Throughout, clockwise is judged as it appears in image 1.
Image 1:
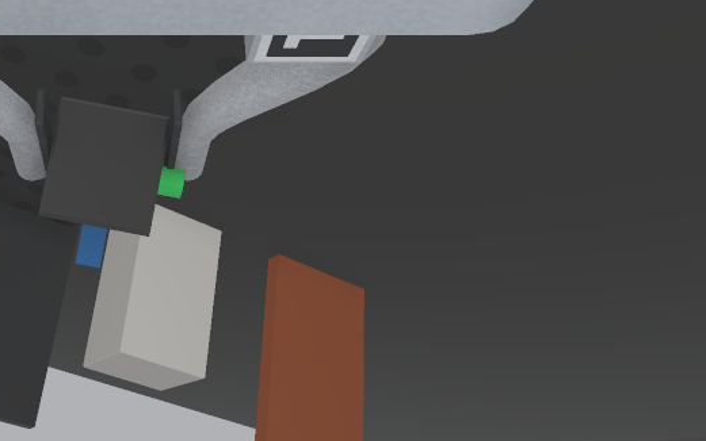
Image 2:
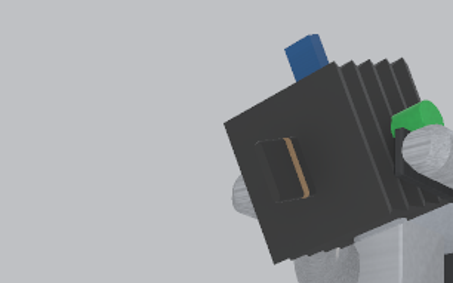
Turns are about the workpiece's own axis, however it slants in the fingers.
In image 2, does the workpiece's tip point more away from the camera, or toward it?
Toward

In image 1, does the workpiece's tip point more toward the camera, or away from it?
Away

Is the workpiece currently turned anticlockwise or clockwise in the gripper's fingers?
Clockwise
